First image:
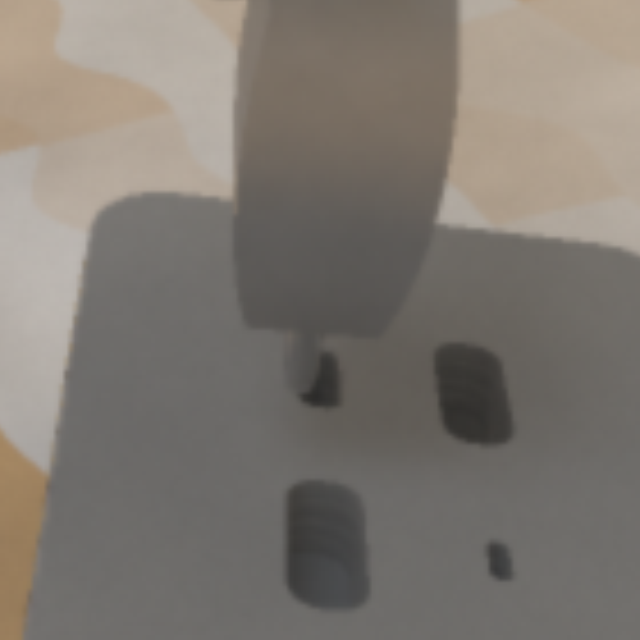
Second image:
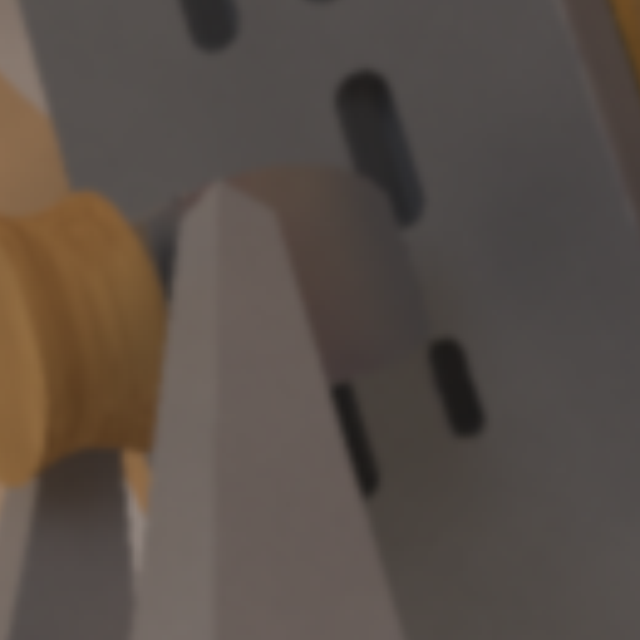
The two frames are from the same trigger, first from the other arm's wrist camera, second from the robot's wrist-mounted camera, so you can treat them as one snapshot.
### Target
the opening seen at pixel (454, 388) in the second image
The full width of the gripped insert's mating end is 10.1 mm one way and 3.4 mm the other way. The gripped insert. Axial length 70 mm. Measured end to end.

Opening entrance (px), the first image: (319, 375)
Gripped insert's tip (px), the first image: (297, 370)
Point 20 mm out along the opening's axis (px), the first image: (347, 222)
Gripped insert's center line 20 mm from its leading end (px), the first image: (323, 204)
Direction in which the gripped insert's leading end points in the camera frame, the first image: [-0.14, 0.88, 0.46]
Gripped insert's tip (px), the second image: (404, 271)
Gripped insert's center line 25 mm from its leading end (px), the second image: (280, 292)
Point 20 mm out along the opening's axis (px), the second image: (362, 415)
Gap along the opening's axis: 9.7 mm
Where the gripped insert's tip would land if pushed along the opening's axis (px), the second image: (447, 263)
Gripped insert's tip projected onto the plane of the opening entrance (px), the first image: (283, 445)
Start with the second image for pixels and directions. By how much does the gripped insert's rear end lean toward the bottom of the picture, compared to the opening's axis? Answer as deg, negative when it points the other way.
-1
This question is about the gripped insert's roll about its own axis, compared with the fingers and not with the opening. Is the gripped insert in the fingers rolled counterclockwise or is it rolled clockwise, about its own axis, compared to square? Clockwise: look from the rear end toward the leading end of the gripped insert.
Clockwise
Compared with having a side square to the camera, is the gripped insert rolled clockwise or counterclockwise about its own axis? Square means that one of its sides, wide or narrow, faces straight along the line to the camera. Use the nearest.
Counterclockwise
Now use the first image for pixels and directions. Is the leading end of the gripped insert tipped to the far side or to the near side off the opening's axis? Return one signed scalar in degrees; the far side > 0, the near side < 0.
1
